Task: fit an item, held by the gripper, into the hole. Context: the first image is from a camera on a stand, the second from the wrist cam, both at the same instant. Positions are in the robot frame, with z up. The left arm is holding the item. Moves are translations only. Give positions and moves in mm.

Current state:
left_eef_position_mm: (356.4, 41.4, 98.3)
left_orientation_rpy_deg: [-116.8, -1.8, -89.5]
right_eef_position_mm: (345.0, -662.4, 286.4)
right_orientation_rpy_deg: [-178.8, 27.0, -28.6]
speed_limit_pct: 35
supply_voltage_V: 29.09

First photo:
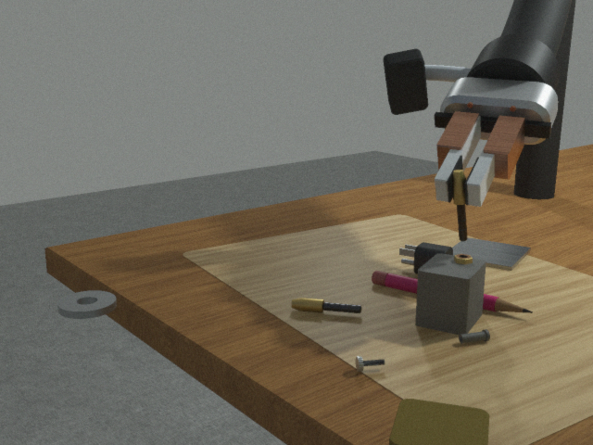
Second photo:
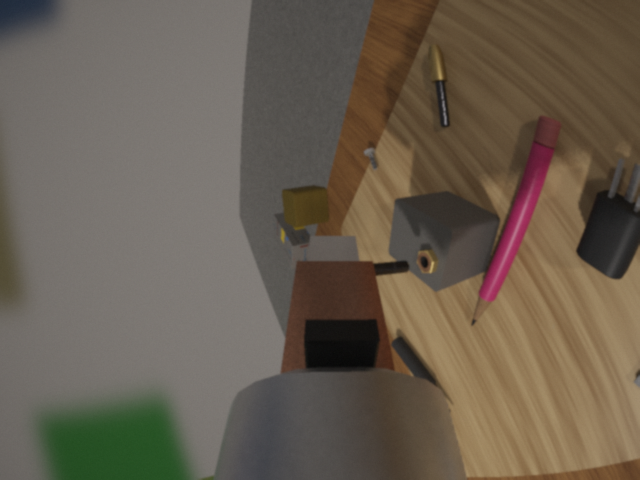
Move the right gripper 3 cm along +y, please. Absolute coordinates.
(345.0, -632.4, 286.4)
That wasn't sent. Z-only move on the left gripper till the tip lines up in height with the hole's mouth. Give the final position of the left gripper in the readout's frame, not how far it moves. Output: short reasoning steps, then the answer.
Now at (356.4, 41.4, 98.3)
Move by (0.0, 0.0, -12.5)
x: 356.4 + 0.0 = 356.4
y: 41.4 + 0.0 = 41.4
z: 98.3 - 12.5 = 85.8
Answer: (356.4, 41.4, 85.8)
